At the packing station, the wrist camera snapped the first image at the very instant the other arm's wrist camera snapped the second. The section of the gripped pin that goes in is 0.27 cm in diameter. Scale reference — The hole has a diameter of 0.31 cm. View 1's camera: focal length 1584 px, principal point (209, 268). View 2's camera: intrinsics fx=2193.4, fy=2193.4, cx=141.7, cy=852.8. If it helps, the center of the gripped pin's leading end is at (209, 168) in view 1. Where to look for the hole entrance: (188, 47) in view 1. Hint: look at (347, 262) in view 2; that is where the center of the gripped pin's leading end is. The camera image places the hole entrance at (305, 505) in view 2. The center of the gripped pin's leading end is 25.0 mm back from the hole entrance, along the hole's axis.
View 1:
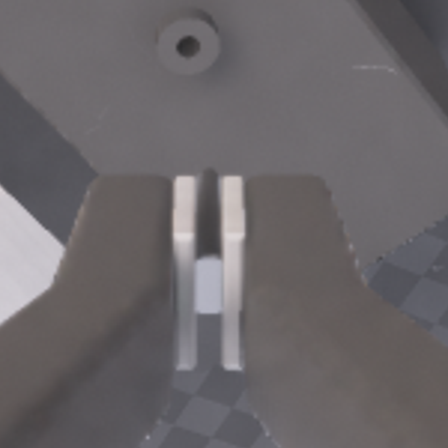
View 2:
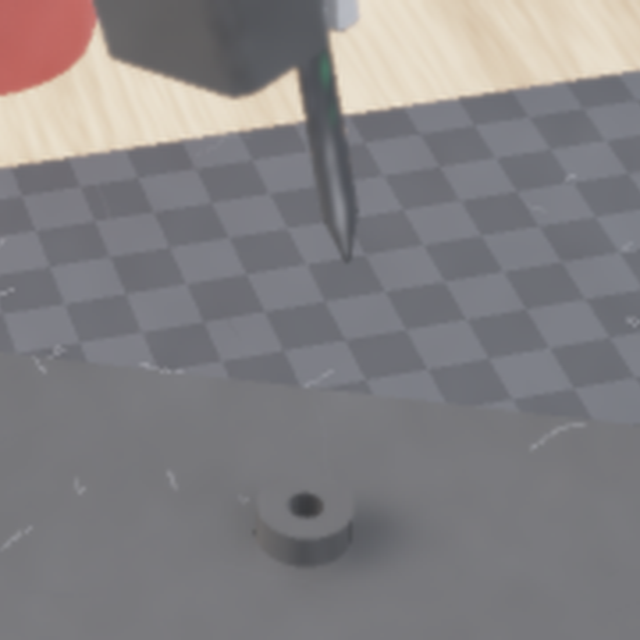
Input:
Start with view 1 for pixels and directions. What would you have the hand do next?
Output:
Swing the gripped pin's rear end 3.8° right and 12.5° to the far side, pivoting on its tip. Move the gripped pin 2 mm to the near side. Then slide it straight in.
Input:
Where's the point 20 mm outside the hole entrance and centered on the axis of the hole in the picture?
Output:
(204, 129)
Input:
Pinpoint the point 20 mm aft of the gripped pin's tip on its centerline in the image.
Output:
(209, 238)
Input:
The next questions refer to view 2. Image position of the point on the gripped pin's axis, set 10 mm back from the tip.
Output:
(327, 138)
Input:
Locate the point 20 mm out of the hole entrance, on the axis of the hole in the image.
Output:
(321, 306)
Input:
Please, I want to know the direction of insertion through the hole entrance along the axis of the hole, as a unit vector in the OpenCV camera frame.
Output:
[0.00, 0.63, 0.78]
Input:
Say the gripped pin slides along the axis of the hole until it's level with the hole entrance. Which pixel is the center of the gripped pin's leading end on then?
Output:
(325, 518)
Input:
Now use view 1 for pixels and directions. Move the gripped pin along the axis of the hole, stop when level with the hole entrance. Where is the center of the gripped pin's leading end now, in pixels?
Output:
(189, 62)
